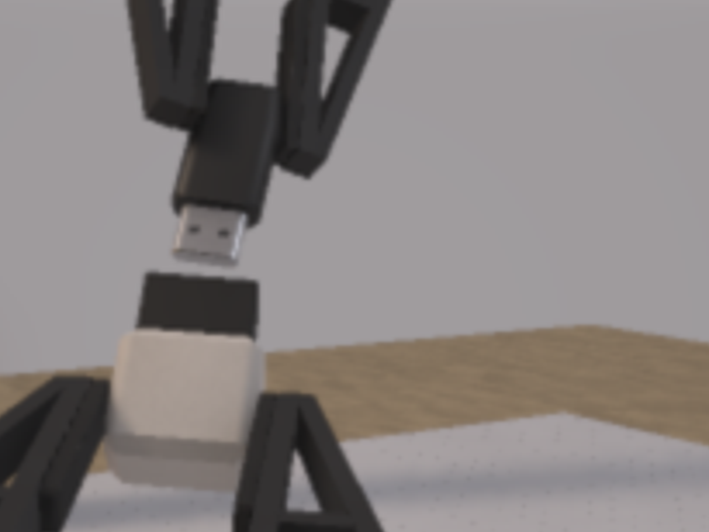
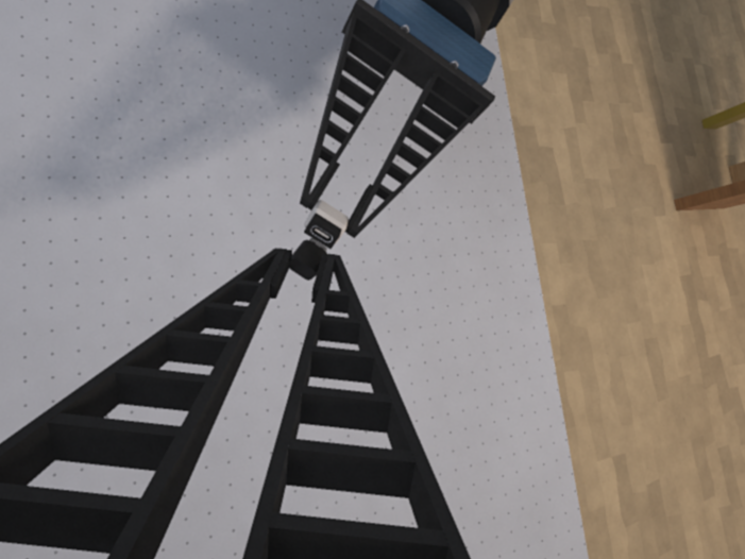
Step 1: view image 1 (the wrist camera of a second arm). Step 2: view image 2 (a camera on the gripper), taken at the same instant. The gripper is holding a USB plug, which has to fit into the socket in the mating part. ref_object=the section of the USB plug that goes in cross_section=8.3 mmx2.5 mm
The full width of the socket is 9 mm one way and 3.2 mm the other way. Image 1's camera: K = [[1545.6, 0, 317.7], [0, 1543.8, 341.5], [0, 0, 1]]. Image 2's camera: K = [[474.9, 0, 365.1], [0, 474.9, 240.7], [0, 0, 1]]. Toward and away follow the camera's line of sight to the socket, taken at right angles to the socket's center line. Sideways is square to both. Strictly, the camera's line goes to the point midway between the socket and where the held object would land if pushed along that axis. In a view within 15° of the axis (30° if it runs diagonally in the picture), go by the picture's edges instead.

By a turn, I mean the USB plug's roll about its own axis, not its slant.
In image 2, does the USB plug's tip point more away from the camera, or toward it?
away

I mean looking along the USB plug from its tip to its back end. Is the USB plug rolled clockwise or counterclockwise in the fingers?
counterclockwise

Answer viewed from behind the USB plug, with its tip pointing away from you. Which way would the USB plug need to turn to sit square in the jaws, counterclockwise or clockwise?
counterclockwise
